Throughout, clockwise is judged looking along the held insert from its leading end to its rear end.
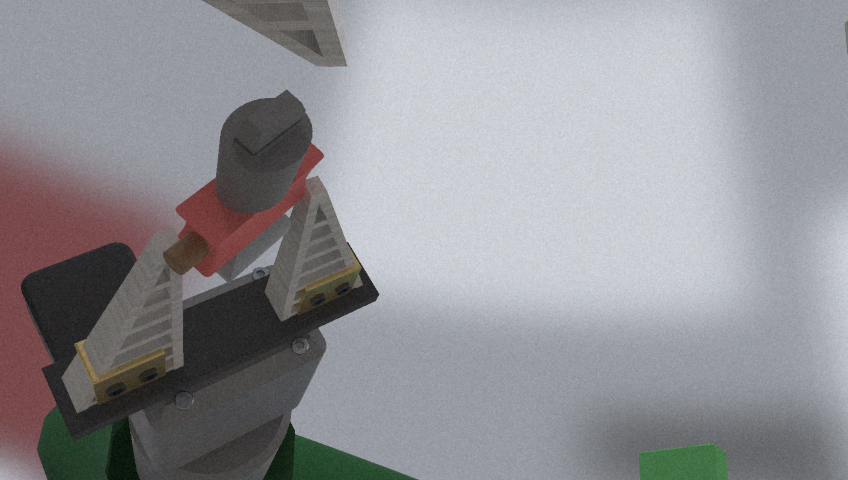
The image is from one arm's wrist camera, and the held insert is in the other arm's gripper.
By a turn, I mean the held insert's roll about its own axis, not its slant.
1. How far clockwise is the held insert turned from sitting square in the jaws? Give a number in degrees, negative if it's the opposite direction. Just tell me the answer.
-20
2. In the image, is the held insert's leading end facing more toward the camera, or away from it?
Toward
